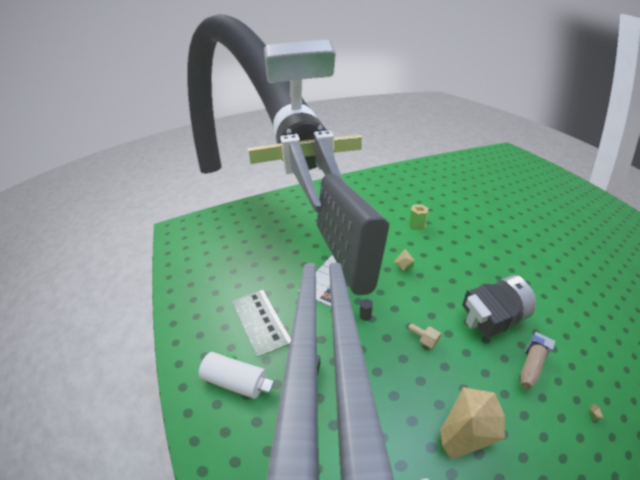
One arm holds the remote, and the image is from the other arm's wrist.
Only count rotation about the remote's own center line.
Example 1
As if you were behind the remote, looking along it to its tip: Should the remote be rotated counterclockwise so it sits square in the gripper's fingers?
no
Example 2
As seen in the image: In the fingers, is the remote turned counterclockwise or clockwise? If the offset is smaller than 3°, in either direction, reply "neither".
clockwise
